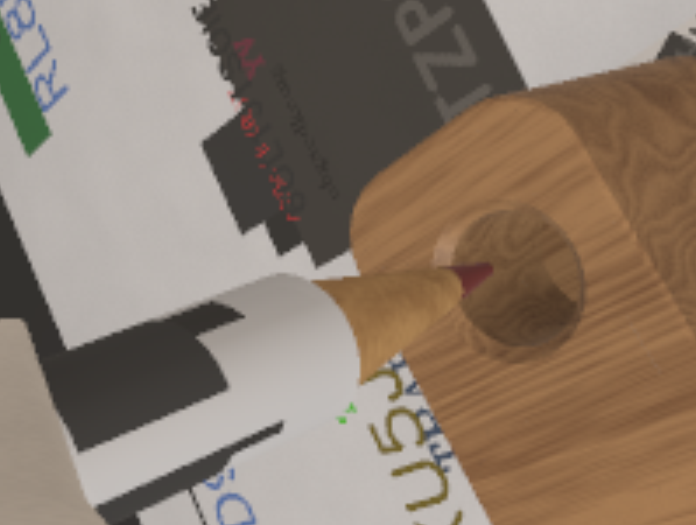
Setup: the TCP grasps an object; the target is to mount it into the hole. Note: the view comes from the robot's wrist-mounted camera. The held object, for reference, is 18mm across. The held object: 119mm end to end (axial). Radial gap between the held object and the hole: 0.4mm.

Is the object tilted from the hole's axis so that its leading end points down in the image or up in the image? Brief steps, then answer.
Leading end at [487, 269]
50 mm back along its center line: [209, 386]
If it were straight, that would be at [206, 365]
The difference has a component of 20.2 px down in the image
At about 9.25 px/mm, that's 20.2 / 9.25 = 2.2 mm
Its back end leans asin(2.2 / 50) = 3° that way, so its leading end points up in the image
=> Up
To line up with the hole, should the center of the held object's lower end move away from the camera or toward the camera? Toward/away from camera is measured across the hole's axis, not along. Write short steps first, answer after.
Leading end at [487, 269], hole at [504, 282]
Gap along the axis ≈ 6.2 mm
Pushed straight in, it lands at [515, 259]
Its miss has a component of 19.0 px toward the camera
Scale that way ≈ 6.68 px/mm
Offset = 19.0 / 6.68 = 2.8 mm
=> Away
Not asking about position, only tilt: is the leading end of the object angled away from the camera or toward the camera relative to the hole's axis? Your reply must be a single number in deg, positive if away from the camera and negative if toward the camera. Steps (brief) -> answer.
Leading end at [487, 269]
50 mm back along its center line: [209, 386]
If it were straight, that would be at [206, 365]
The difference has a component of 5.5 px away from the camera
At about 6.12 px/mm, that's 5.5 / 6.12 = 0.9 mm
Its back end leans asin(0.9 / 50) = 1° that way, so its leading end points toward the camera
=> -1
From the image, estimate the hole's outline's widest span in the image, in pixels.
142 px
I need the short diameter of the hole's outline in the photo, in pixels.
123 px
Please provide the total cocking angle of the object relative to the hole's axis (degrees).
3°
